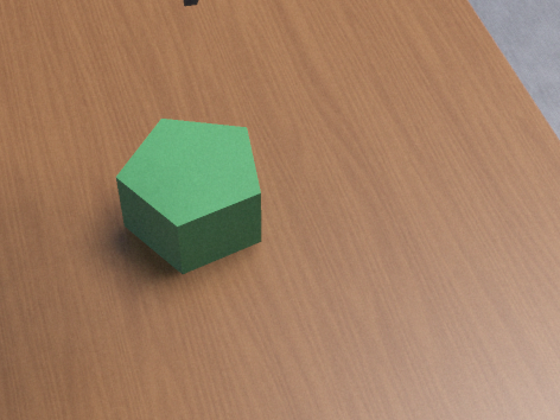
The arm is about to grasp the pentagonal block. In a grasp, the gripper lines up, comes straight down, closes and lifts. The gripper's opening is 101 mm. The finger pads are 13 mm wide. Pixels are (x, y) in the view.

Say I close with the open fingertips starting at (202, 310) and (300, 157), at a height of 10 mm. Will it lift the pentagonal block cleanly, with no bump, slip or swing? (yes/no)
no
